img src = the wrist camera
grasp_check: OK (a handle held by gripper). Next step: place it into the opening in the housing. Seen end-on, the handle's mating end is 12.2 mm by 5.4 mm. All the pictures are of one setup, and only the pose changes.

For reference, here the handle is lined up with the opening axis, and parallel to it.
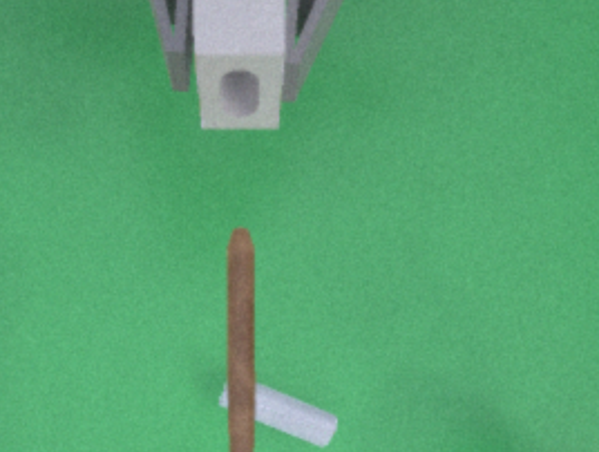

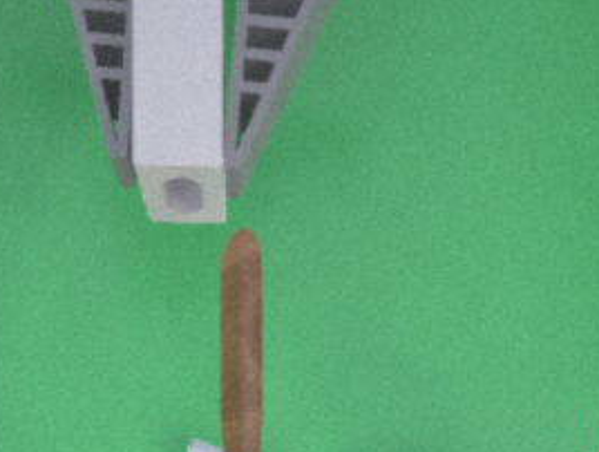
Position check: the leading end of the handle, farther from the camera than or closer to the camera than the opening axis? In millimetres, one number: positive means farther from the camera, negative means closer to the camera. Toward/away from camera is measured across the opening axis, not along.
-3

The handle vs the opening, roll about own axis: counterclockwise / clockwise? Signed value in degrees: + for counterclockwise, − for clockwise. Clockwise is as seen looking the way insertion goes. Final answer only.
-27

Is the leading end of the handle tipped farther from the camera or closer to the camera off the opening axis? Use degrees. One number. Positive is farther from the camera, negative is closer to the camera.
0
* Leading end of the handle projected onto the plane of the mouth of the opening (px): x=239, y=190

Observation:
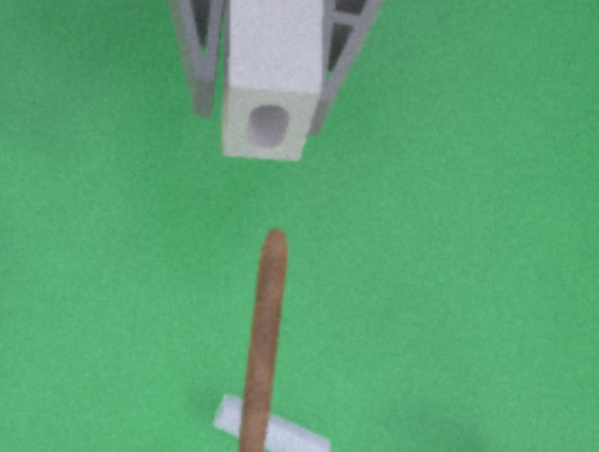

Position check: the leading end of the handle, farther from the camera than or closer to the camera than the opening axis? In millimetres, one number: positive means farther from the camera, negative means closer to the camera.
1

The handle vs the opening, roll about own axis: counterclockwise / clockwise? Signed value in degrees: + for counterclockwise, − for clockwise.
3

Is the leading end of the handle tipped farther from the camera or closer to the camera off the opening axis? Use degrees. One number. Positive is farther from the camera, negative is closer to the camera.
0
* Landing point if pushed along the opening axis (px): x=277, y=130

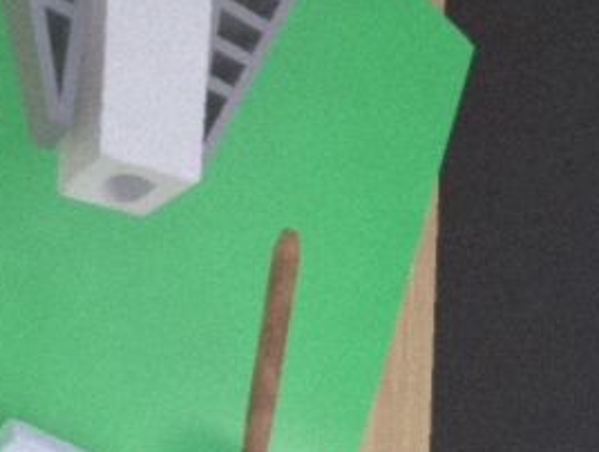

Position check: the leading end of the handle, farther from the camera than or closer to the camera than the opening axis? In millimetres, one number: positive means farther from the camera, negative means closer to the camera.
15

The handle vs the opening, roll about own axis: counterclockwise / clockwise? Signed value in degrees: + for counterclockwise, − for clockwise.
30

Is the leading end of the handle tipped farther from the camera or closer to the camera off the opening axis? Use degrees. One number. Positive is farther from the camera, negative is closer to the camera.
5
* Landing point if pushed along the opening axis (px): x=288, y=233

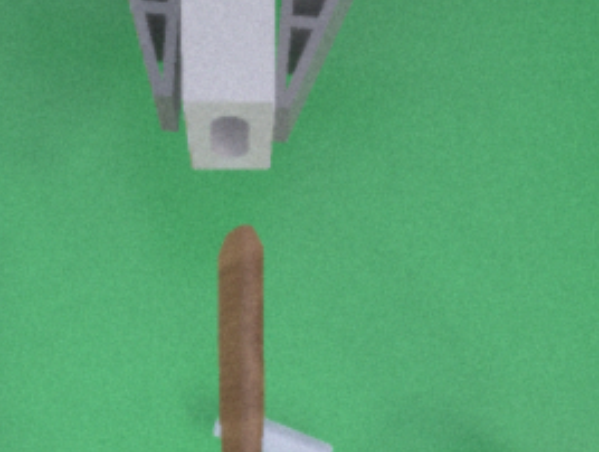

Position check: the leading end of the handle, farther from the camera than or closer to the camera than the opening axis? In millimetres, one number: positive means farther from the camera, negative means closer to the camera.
0

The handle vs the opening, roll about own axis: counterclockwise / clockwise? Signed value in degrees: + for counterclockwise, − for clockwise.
-32

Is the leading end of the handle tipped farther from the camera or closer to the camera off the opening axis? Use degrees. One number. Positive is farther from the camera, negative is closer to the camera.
-1
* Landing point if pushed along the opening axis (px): x=239, y=138

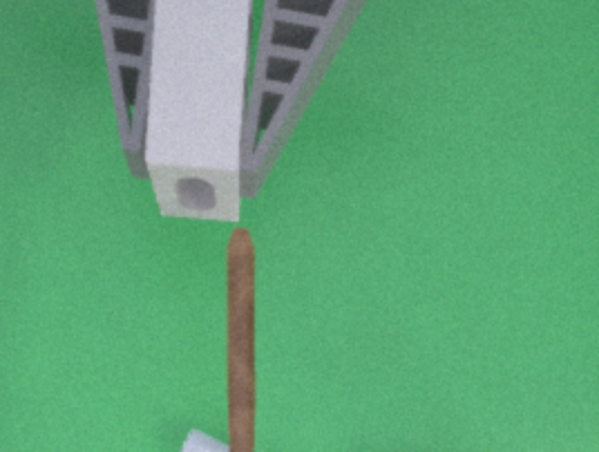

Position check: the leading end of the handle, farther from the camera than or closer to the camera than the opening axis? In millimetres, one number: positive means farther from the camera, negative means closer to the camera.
0

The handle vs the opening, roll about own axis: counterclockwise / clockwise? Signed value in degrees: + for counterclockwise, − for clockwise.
0

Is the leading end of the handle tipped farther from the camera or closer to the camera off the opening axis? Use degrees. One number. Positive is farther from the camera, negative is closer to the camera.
4
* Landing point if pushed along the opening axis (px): x=243, y=200

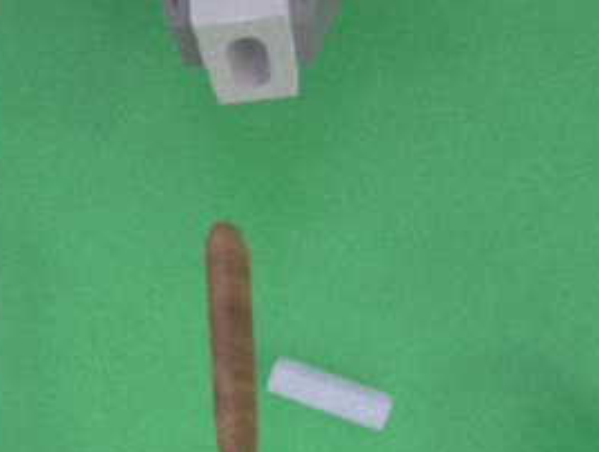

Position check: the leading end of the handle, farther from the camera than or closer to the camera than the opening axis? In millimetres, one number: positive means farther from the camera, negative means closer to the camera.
2

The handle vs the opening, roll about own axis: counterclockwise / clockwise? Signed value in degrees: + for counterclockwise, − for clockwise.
19

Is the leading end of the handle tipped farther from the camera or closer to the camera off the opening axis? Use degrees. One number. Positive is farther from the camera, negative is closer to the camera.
-4
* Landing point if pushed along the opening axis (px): x=222, y=71

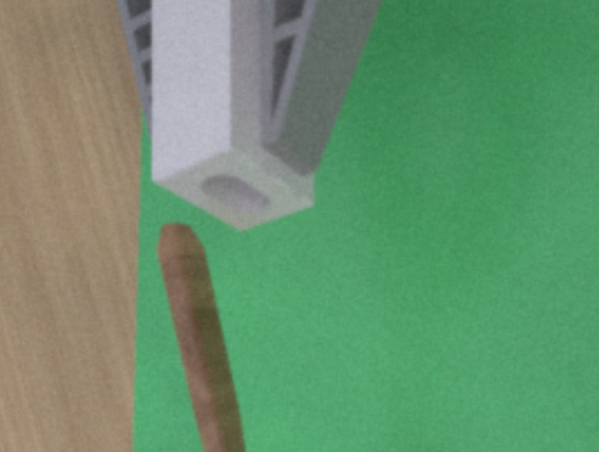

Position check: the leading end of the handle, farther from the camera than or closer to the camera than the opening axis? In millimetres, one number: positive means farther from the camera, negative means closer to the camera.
8

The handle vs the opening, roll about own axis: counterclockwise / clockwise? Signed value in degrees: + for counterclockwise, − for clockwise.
-11

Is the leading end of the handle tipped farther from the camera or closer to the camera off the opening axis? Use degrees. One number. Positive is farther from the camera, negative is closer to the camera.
-11
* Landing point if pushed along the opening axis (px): x=176, y=216
